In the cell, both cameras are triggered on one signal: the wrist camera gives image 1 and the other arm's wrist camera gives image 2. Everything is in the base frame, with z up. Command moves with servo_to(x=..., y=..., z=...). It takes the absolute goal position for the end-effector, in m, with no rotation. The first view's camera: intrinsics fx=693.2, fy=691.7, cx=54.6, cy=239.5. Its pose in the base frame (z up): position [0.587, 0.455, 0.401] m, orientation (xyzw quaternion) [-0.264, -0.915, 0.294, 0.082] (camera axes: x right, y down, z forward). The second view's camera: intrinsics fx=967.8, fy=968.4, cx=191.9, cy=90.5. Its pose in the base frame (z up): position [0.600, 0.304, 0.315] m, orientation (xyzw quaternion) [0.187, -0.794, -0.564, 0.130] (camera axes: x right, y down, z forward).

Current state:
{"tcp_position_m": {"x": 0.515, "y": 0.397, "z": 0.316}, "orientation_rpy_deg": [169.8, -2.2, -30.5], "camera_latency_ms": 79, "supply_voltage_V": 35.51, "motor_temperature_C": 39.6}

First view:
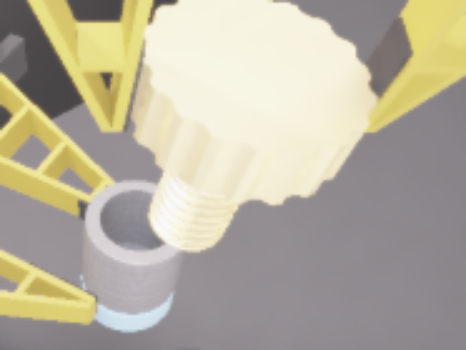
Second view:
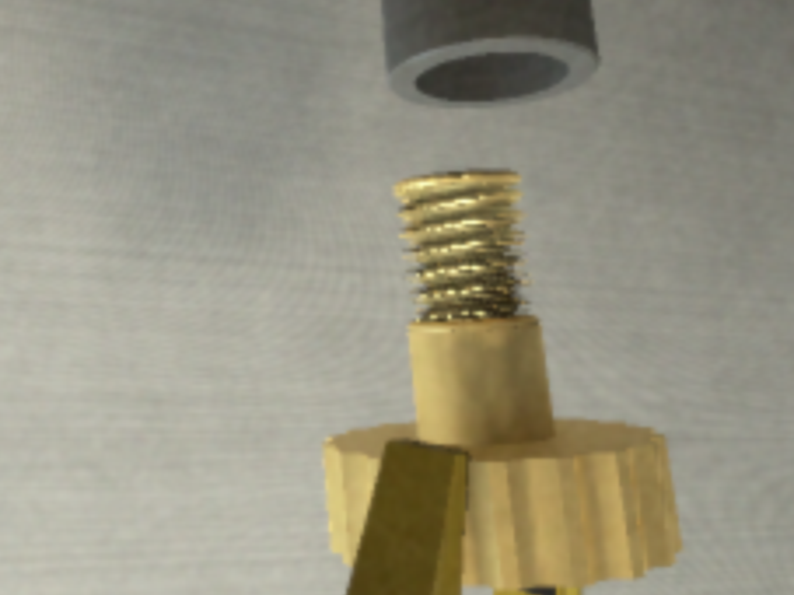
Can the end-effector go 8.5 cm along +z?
servo_to(x=0.515, y=0.397, z=0.401)
